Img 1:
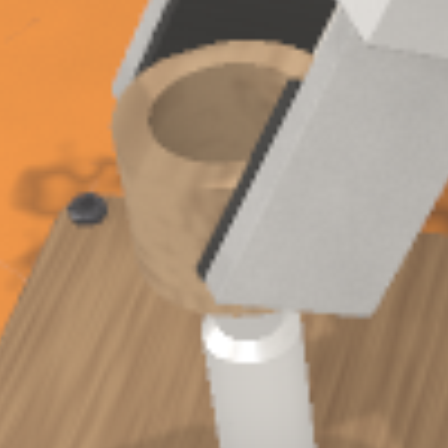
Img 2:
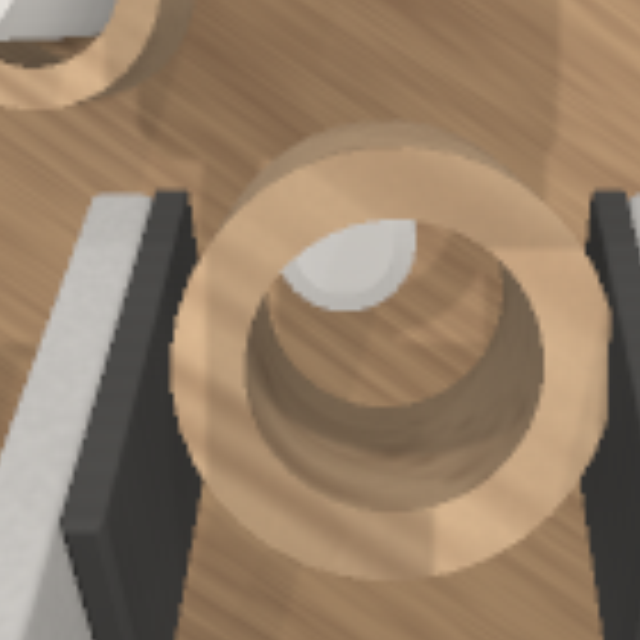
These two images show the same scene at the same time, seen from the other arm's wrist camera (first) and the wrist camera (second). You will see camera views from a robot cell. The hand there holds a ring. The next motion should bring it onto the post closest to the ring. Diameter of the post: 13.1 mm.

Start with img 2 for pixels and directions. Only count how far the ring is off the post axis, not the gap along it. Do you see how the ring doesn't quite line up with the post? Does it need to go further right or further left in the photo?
It needs to go further left.
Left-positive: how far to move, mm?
4.0 mm
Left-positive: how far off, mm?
-4.0 mm
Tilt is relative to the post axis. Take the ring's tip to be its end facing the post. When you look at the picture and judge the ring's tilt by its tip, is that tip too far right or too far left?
The tip is too far left.
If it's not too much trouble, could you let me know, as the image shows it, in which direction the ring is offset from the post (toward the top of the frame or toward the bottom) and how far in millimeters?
Toward the bottom of the frame, 2.1 mm
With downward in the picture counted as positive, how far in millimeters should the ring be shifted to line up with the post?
-2.1 mm
